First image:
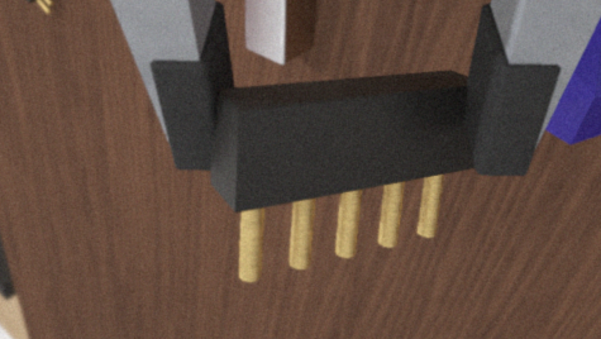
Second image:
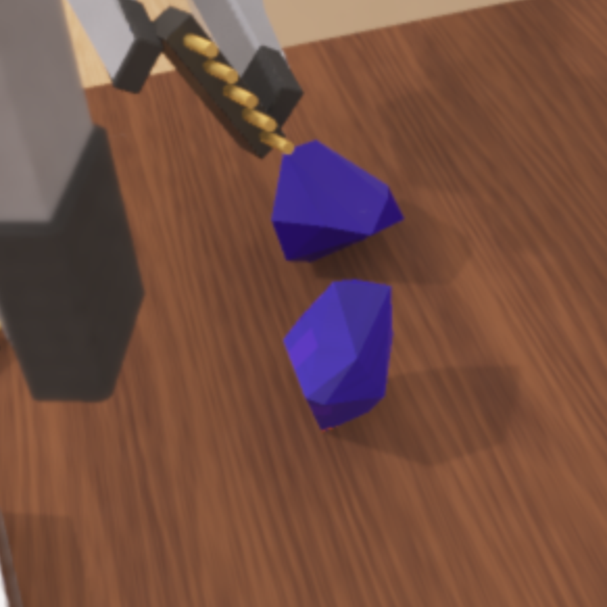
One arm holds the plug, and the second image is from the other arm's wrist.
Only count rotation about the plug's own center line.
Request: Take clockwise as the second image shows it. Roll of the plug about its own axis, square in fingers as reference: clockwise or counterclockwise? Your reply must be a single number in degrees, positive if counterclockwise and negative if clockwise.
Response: -31

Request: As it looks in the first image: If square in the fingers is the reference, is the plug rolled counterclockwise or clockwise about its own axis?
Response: counterclockwise

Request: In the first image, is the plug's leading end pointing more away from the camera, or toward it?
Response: away

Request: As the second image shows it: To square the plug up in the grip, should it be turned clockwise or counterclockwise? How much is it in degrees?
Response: counterclockwise, 31°

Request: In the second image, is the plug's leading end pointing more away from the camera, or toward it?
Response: toward

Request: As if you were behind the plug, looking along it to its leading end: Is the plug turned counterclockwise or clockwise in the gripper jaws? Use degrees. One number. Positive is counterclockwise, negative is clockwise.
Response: 31
